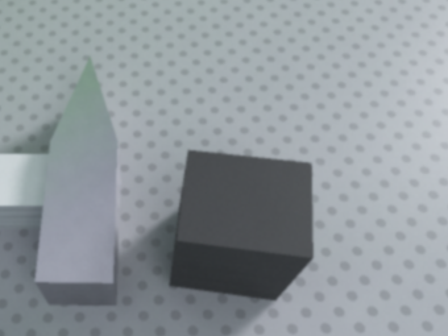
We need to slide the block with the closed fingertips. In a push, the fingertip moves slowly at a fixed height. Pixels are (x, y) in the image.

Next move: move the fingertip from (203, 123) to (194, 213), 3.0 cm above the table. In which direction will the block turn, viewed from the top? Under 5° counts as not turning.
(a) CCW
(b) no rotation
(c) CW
a
